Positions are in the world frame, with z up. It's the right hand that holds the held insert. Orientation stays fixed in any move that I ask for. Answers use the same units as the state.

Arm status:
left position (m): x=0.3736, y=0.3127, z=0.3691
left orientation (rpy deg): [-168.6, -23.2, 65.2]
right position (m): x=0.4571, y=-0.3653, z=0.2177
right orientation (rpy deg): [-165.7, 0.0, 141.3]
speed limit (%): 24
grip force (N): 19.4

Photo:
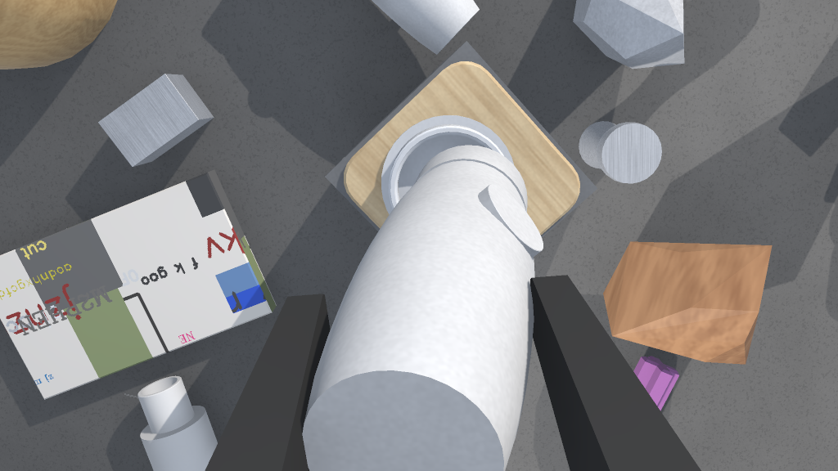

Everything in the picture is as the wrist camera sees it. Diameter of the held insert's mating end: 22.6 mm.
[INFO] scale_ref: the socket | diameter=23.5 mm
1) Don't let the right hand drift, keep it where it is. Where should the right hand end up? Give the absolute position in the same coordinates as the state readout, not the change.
x=0.4571, y=-0.3653, z=0.2177
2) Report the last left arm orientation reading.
[-168.6, -23.2, 65.2]
